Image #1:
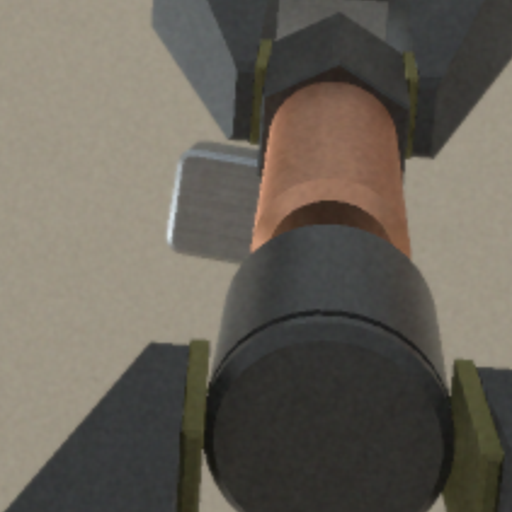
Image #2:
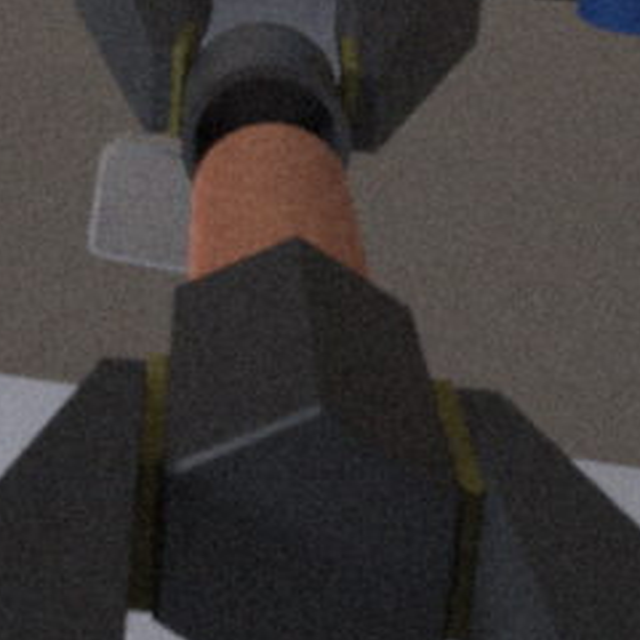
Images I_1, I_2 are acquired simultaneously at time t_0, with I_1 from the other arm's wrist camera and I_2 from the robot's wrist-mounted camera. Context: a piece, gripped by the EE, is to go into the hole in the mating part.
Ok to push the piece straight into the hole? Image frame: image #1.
Yes. It's lined up and straight, so slide it straight in.
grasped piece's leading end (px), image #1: (330, 260)
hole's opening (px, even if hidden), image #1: (329, 324)
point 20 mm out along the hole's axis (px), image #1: (330, 249)
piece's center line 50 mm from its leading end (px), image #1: (332, 128)
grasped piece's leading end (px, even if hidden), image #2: (270, 192)
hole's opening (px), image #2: (265, 146)
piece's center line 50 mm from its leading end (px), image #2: (289, 391)
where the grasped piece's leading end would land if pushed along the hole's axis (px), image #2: (265, 146)
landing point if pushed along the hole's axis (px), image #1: (329, 324)
